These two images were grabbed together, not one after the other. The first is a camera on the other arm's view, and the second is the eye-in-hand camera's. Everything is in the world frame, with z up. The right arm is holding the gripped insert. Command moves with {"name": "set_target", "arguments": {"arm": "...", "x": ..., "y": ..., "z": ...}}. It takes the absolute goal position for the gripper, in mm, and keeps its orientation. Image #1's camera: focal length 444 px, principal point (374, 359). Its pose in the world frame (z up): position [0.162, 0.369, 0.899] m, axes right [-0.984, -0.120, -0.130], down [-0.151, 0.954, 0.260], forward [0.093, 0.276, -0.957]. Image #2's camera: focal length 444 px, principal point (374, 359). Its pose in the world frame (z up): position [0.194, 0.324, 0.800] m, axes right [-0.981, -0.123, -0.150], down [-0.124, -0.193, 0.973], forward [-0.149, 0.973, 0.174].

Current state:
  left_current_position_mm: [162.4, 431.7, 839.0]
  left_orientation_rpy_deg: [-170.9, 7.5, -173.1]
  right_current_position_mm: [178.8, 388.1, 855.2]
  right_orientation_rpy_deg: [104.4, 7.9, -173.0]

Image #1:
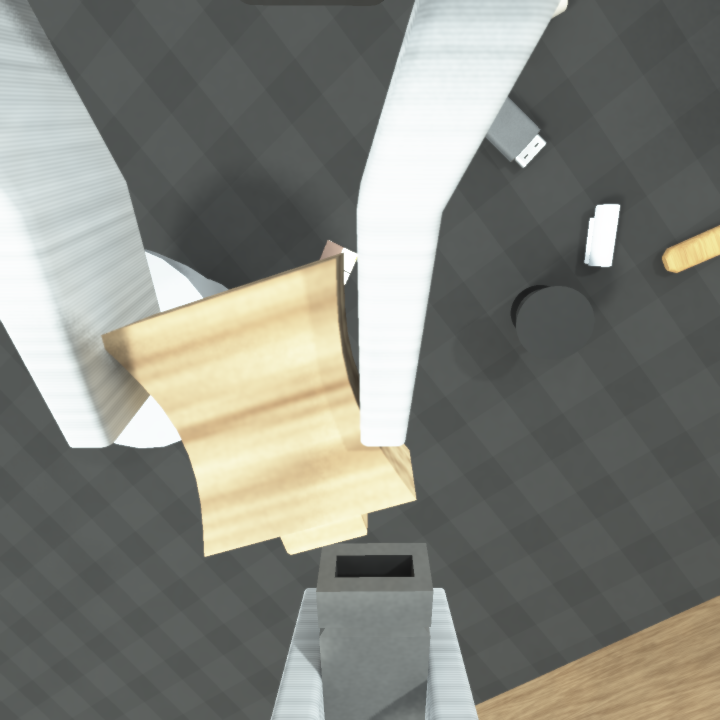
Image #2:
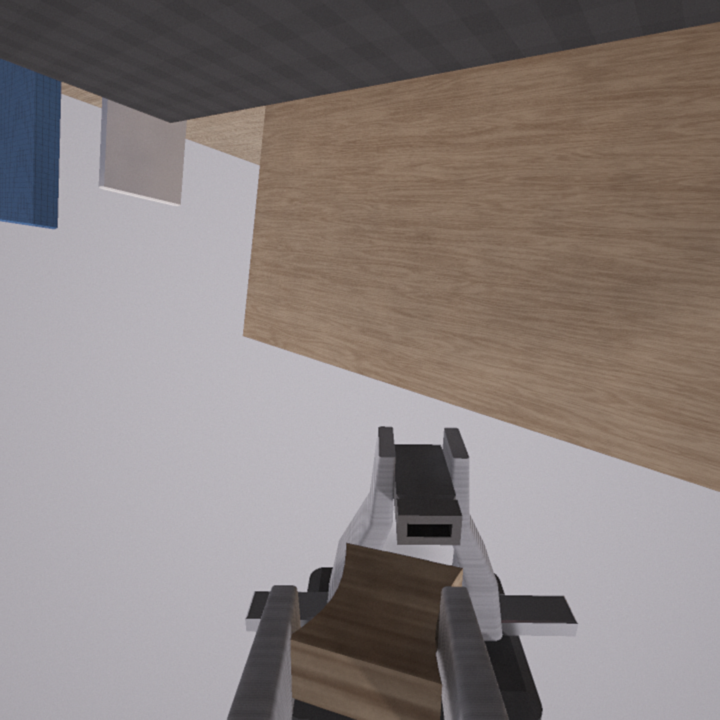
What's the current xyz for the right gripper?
[178.8, 388.1, 855.2]
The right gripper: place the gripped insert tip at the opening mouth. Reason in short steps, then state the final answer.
Now at [178.8, 388.1, 855.2]
Move by [-5.6, 6.1, -3.7]
x: 178.8 - 5.6 = 173.2
y: 388.1 + 6.1 = 394.2
z: 855.2 - 3.7 = 851.5
Final answer: {"name": "set_target", "arguments": {"arm": "right", "x": 173.2, "y": 394.2, "z": 851.5}}
